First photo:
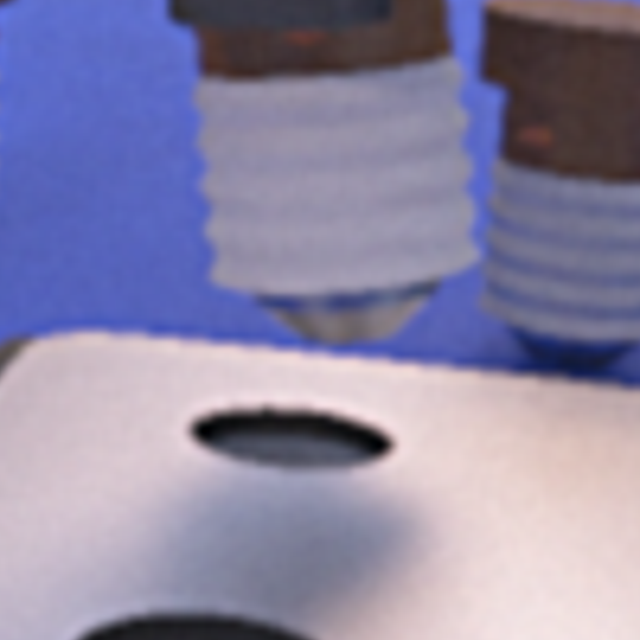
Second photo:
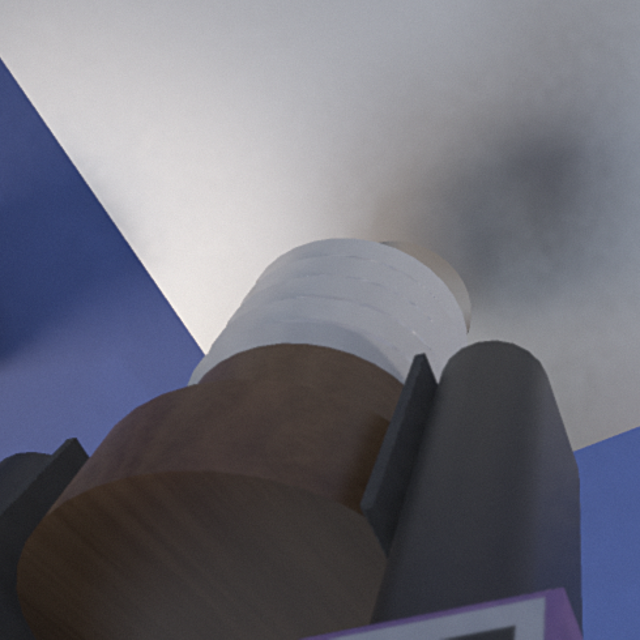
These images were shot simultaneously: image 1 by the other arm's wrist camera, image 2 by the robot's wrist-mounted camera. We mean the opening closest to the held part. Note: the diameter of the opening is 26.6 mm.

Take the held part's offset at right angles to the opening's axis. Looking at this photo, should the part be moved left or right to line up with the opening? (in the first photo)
It should be moved left.

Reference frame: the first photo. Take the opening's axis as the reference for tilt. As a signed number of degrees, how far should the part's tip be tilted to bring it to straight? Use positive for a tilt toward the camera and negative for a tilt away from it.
-2°

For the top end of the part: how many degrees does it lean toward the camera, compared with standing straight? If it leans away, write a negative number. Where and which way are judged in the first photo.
-2°

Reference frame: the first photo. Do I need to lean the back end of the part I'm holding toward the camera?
Yes.

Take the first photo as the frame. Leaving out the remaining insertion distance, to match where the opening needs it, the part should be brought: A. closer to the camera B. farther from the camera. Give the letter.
B

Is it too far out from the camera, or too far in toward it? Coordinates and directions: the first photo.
Too far in toward the camera, 2.5 mm.

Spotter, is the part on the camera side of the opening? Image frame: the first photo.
Yes

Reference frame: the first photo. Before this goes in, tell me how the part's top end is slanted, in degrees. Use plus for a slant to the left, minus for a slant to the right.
+9°
